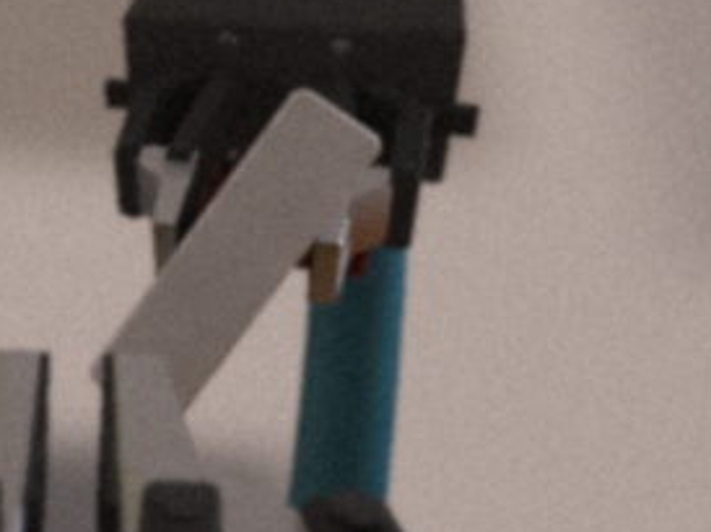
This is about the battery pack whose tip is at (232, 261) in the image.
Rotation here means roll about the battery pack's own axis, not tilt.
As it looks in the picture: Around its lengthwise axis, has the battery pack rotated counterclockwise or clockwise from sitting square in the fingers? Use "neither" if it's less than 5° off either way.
clockwise

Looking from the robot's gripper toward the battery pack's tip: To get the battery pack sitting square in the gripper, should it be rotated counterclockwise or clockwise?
clockwise

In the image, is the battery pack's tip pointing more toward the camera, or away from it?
toward
